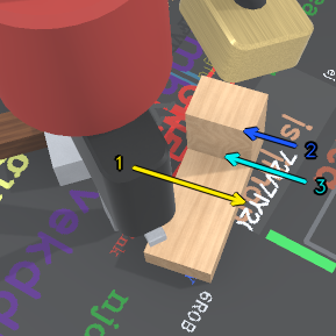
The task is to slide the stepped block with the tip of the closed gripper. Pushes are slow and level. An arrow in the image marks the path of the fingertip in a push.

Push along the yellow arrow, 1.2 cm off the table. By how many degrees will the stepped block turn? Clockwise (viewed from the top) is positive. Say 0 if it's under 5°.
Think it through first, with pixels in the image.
The push goes from (134, 167) to (243, 201).
In the image, it goes mostly right.
The center of mass is at (215, 163). Projected to the push's height, it's at (215, 169).
The push's line passes below the center of mass.
Pushing right, below the center of mass, turns it counterclockwise.
Answer: -50
